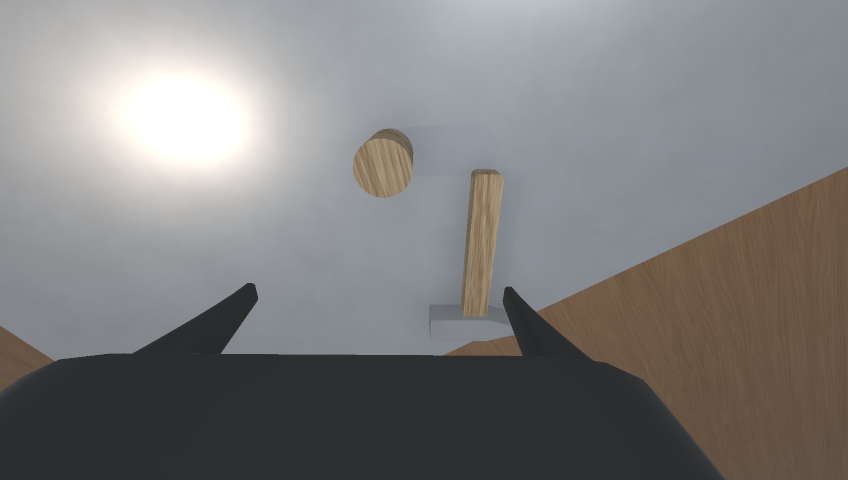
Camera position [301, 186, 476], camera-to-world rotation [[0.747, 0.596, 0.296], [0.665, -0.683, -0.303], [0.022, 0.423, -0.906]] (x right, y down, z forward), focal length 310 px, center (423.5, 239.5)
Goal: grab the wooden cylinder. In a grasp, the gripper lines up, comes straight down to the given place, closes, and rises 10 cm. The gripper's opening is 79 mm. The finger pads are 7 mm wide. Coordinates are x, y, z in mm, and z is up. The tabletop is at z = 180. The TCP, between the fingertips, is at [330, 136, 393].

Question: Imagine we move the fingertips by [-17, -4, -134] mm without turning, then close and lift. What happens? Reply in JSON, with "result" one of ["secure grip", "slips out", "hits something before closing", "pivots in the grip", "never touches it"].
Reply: {"result": "never touches it"}

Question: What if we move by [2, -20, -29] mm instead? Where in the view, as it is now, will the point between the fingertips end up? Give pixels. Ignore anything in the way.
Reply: [364, 285]

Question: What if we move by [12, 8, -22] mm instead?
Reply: [424, 264]
